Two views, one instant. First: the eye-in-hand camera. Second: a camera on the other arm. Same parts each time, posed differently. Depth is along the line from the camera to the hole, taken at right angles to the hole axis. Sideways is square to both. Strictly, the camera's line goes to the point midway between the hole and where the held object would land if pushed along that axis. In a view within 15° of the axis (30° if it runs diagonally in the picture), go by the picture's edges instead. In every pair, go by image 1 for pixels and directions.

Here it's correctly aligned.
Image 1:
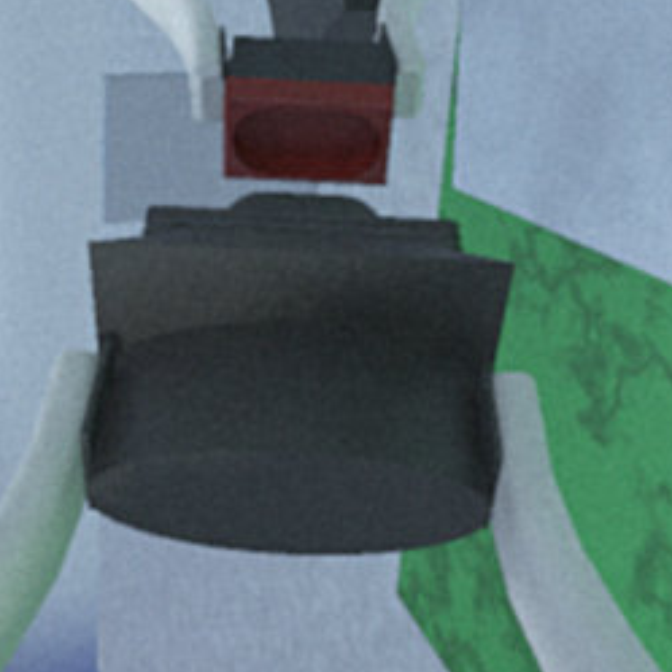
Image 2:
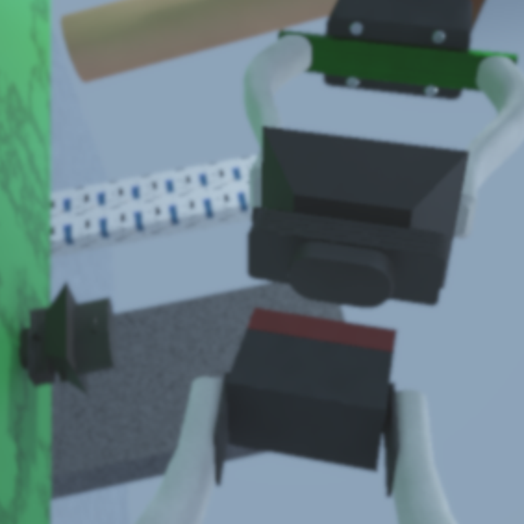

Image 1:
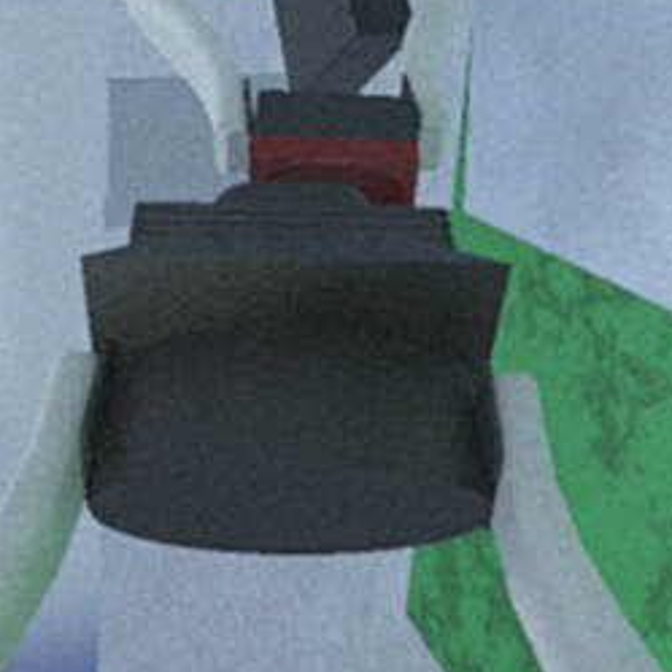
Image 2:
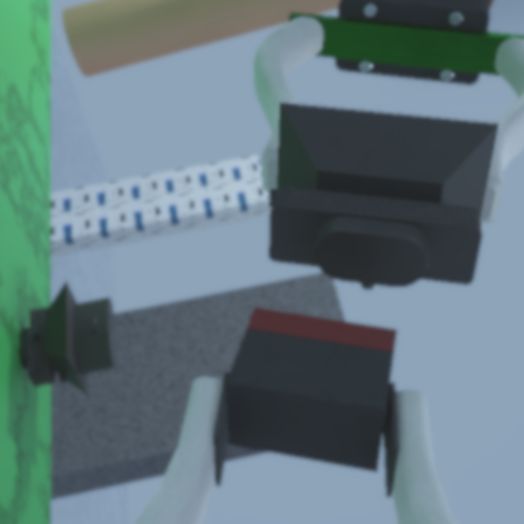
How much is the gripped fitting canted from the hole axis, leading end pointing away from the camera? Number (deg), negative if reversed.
-4.1

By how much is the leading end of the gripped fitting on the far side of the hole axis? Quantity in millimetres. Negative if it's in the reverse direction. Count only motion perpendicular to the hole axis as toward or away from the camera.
-12.5

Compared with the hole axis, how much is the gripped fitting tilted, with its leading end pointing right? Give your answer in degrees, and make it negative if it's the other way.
-2.6

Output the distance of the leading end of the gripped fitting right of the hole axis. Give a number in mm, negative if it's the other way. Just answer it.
-7.4
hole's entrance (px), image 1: (332, 200)
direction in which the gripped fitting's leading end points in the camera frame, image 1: [-0.01, -0.62, 0.78]

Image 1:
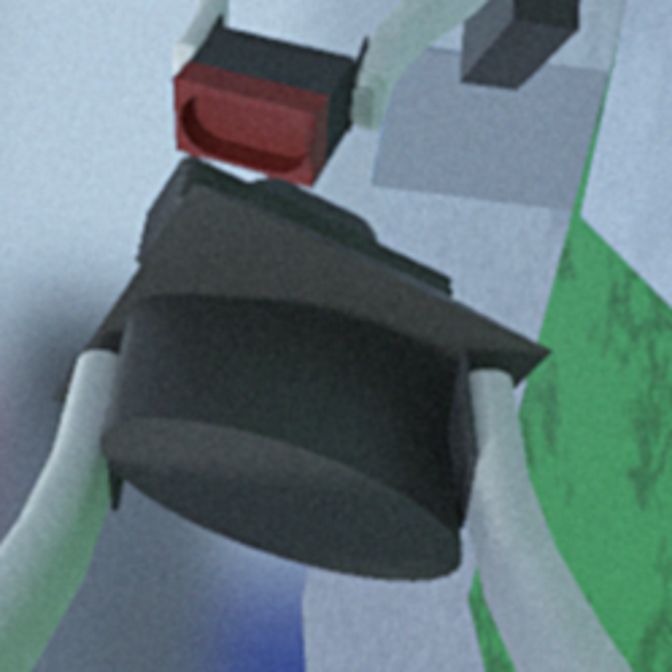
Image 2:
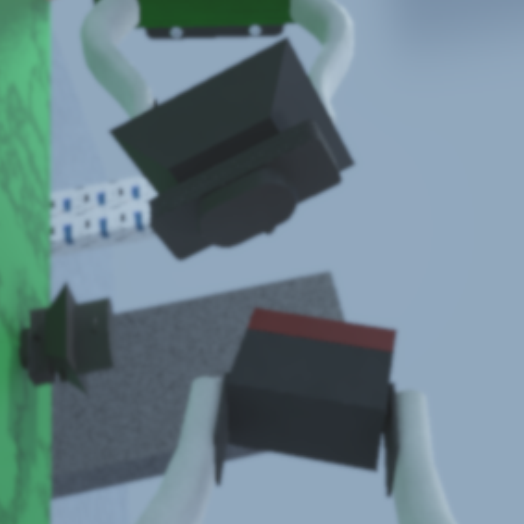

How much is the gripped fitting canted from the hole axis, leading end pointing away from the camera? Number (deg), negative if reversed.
10.6

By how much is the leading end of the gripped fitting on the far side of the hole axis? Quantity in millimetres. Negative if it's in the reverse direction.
-21.1

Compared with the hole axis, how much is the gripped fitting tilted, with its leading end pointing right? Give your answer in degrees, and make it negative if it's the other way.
-16.9

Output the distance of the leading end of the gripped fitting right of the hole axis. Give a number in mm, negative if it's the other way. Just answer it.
19.2
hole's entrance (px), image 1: (241, 134)
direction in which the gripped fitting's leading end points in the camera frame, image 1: [0.03, -0.56, 0.83]

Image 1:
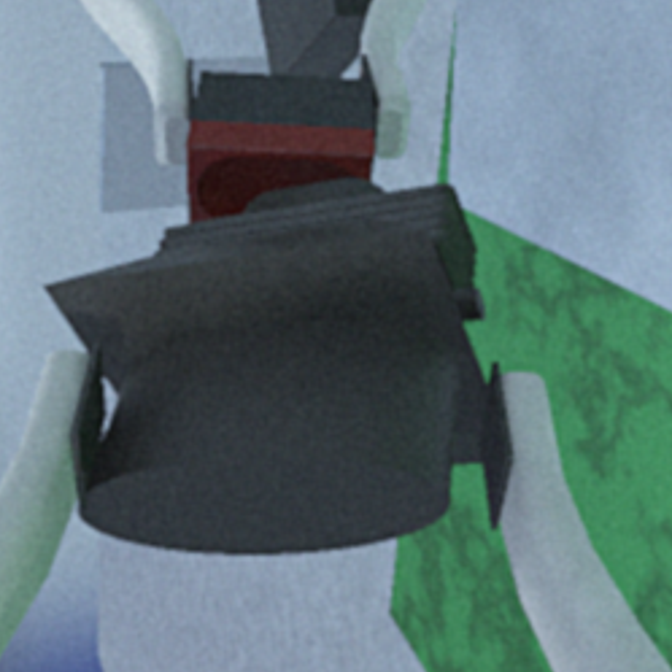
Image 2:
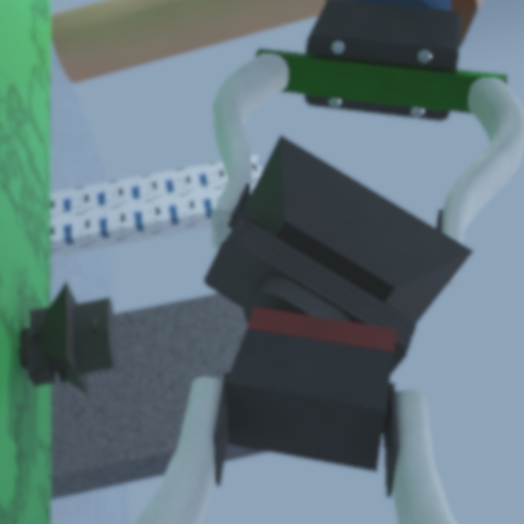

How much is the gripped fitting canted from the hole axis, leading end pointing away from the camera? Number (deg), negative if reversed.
-3.4

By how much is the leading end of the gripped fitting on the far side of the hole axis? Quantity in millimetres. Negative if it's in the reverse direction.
0.5

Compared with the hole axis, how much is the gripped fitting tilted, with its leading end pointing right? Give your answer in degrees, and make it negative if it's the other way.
8.0

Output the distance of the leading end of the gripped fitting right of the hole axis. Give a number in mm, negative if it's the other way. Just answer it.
7.7
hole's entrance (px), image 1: (278, 194)
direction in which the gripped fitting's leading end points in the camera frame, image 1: [0.17, -0.61, 0.78]
